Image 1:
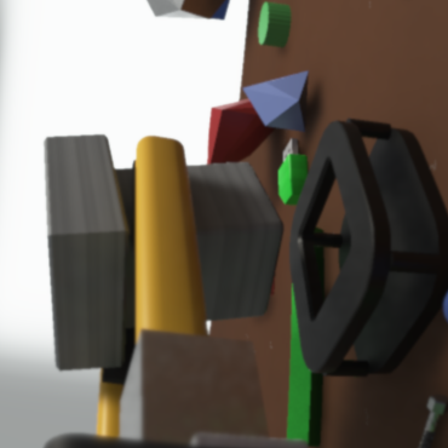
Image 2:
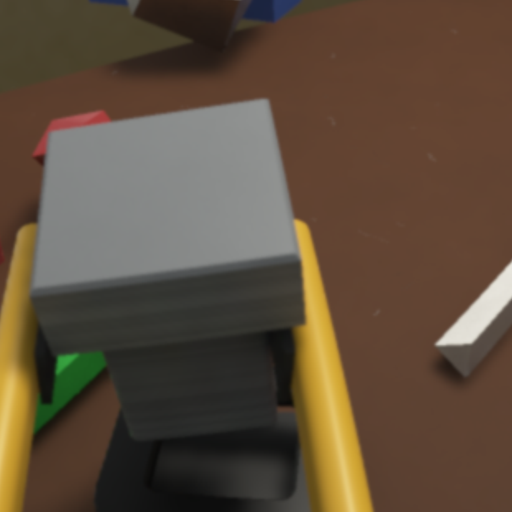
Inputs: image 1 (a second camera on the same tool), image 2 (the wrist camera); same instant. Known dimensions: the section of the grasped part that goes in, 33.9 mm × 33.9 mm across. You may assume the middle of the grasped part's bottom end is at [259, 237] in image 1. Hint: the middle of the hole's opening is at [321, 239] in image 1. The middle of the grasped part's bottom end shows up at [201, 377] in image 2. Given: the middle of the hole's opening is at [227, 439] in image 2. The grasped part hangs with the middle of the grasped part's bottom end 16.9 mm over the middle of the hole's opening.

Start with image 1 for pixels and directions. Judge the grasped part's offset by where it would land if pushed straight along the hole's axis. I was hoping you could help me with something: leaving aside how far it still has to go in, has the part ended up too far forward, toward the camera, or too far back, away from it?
back

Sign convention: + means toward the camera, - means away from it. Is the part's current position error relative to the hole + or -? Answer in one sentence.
The error is -.

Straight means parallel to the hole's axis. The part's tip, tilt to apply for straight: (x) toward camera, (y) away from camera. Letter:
x

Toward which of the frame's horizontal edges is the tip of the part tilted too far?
Toward the top edge

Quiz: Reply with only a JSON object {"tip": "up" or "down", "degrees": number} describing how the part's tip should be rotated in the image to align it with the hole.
{"tip": "down", "degrees": 9}

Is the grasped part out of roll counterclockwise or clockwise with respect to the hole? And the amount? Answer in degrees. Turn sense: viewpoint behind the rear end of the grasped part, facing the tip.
11° counterclockwise

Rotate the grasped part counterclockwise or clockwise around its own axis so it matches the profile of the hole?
Clockwise
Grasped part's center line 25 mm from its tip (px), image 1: [176, 243]
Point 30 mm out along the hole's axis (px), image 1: [220, 230]
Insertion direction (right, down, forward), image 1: [1.00, 0.10, -0.01]
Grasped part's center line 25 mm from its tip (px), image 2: [186, 310]
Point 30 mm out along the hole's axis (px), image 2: [221, 350]
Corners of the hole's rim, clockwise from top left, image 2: [171, 387], [301, 394], [290, 498], [145, 487]
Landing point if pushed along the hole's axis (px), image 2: [205, 426]
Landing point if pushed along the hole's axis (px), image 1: [313, 242]

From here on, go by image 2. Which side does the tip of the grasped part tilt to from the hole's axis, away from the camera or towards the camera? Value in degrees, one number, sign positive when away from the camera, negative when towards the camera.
10
